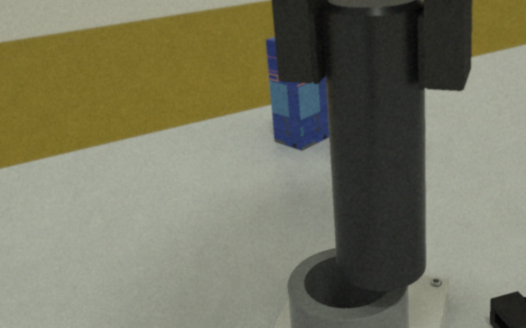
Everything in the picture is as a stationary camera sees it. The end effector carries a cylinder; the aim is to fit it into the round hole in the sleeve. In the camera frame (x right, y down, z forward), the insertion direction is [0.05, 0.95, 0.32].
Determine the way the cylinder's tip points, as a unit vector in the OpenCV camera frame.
[0.05, 0.95, 0.32]
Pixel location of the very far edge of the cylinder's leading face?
[379, 246]
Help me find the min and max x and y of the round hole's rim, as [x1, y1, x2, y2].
[304, 255, 391, 308]
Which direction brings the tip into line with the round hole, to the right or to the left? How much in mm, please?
Left, 12 mm
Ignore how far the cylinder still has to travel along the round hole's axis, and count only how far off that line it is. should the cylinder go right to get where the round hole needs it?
no
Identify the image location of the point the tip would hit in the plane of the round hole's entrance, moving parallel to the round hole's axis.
[381, 285]
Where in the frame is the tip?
[381, 267]
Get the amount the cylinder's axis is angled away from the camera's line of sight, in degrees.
55°
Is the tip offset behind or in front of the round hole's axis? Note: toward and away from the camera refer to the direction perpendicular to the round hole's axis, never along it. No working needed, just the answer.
In front
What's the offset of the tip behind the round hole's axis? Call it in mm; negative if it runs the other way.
-4
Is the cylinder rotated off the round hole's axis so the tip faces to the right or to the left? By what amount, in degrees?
0°
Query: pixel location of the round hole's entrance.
[347, 280]
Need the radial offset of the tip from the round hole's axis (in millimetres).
13 mm
